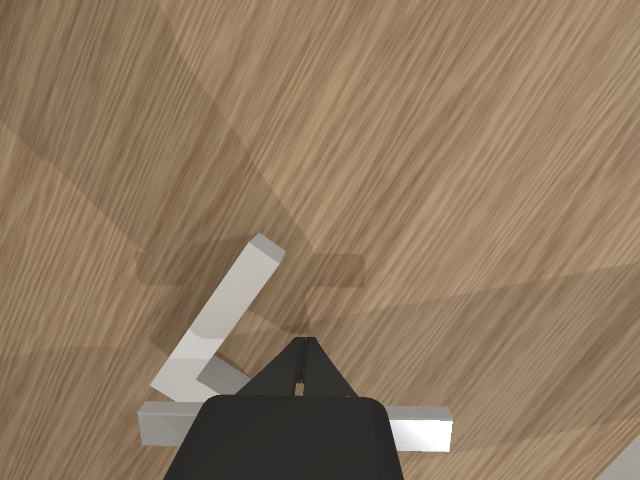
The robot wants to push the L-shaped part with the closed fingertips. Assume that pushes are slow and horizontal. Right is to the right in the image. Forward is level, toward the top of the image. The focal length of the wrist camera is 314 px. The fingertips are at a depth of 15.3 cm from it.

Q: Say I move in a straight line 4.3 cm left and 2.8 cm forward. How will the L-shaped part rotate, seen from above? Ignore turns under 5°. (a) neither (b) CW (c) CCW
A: c

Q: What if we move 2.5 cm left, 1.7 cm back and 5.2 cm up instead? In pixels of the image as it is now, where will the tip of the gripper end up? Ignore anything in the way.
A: (221, 467)

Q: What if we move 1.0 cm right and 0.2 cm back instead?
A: (324, 346)

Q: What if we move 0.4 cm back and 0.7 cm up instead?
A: (304, 358)

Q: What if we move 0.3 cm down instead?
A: (305, 338)
